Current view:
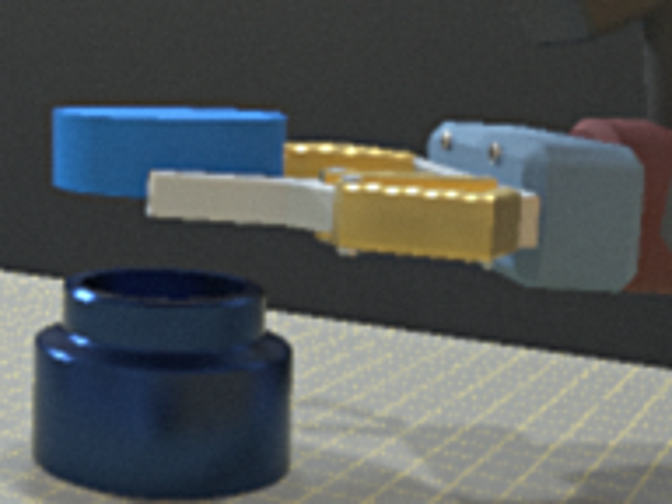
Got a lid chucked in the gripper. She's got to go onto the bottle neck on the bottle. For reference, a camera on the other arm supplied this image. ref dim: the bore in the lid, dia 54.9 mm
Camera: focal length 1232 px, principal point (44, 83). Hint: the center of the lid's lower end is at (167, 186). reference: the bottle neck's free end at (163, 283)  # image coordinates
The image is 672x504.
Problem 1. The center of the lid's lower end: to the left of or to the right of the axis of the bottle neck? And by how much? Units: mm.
Right, 0.5 mm
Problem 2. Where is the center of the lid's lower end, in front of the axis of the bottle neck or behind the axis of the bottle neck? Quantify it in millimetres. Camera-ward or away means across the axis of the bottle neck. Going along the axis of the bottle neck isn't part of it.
Can't tell exactly from this view: probably between 15.0 mm in front and 6.0 mm behind. A closer look or another angle would help.
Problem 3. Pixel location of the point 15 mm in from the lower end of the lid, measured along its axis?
(168, 127)
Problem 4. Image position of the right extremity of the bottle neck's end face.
(261, 287)
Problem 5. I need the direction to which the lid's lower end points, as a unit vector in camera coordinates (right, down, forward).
[-0.02, 1.00, 0.02]
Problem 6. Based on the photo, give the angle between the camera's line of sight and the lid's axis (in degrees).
84°
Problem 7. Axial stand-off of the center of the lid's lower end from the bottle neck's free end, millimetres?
26.1 mm
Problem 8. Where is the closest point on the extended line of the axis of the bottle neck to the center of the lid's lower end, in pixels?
(165, 184)
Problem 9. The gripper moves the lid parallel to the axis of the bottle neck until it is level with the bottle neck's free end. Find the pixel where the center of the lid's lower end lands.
(165, 287)
